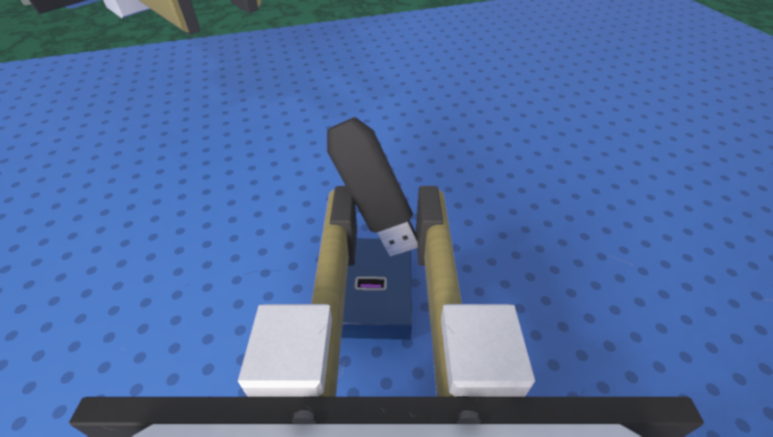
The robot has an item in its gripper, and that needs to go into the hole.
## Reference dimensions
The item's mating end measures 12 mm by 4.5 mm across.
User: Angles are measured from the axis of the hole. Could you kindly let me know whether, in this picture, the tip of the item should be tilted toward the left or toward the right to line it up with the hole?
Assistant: The tip should be tilted toward the left.

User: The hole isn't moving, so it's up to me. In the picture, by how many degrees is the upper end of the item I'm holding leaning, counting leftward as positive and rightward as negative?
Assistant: 24°

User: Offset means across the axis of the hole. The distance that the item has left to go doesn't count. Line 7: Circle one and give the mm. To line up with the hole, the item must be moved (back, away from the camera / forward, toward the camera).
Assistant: Back, away from the camera, 10.6 mm

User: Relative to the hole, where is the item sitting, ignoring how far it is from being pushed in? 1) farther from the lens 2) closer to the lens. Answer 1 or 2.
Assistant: 2

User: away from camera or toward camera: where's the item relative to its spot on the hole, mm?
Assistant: toward camera, 10.6 mm

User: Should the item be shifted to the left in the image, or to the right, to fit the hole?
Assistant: It should be shifted to the left.

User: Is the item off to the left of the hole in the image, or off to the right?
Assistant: It's off to the right.

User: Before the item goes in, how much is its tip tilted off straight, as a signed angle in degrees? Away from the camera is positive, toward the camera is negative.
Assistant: -20°

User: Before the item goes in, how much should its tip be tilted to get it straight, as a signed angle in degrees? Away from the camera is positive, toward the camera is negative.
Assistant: +20°

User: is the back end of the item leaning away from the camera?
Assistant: yes
